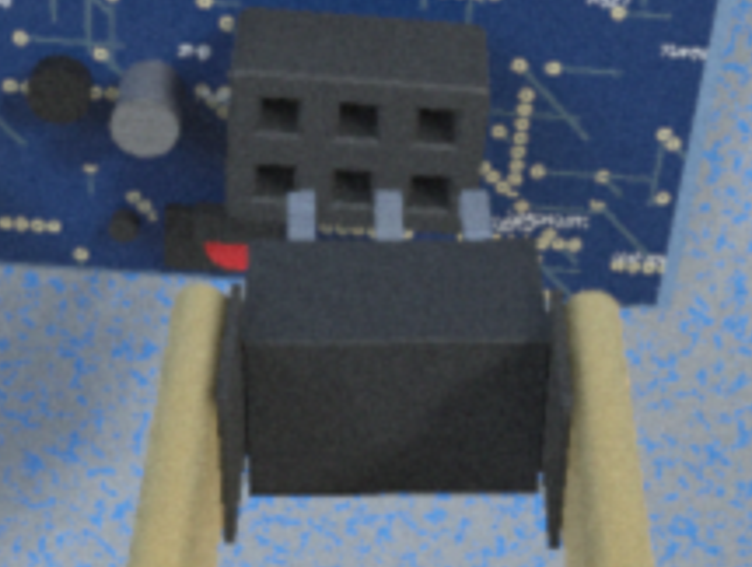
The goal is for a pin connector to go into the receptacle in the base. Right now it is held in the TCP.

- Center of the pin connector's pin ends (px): (387, 237)
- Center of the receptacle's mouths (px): (354, 156)
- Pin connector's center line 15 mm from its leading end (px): (391, 333)
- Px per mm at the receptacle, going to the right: 9.8
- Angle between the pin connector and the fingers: 2°
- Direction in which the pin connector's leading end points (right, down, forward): [-0.04, -0.57, 0.82]
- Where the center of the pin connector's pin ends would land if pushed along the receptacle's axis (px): (388, 147)

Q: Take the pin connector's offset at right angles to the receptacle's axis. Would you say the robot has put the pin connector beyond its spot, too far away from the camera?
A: No

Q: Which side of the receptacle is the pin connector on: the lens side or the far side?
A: the lens side

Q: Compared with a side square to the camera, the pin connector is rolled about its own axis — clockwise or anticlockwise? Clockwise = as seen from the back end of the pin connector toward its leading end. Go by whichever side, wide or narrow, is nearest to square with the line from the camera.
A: Clockwise

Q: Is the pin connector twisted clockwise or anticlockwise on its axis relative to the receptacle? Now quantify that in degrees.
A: 4° anticlockwise

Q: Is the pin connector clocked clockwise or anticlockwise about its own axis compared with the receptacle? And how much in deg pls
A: 4° anticlockwise

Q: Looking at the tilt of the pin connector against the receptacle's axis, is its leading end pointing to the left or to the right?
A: Left
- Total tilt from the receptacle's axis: 2°
